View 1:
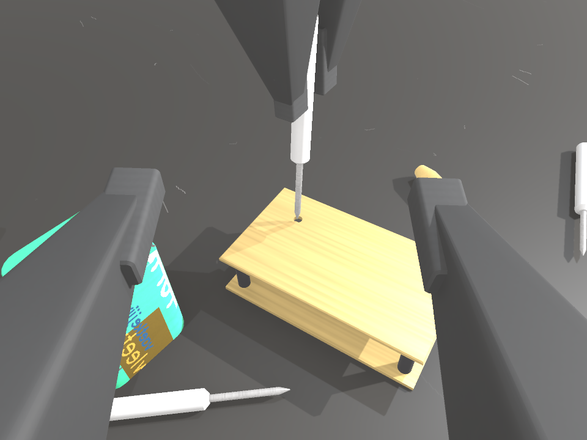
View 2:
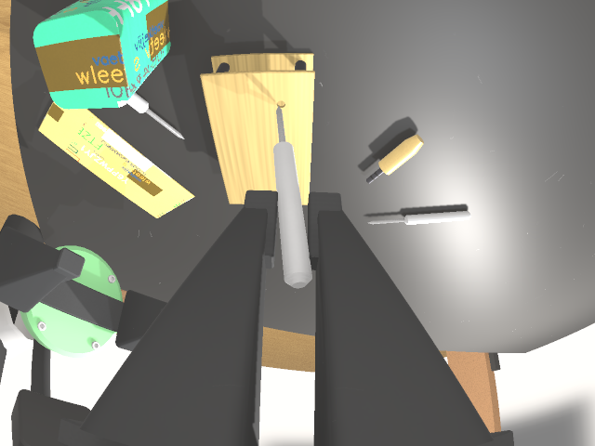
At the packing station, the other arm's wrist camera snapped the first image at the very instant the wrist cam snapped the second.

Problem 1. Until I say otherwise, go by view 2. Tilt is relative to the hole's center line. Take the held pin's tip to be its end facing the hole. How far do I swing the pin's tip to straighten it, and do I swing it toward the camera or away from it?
2°, toward the camera
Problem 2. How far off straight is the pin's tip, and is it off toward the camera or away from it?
2°, away from the camera
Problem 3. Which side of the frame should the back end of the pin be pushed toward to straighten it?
Left
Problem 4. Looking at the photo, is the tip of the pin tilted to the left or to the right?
To the left.
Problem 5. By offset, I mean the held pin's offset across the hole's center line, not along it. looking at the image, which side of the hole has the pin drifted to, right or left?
left
